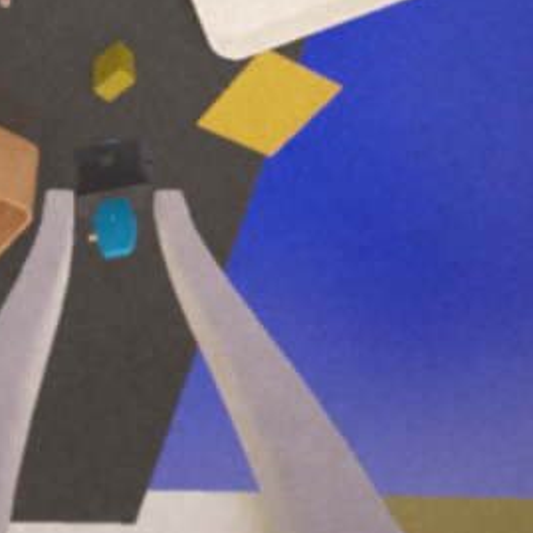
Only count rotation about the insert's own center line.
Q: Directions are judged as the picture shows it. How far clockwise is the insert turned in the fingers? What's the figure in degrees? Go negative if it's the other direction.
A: -16
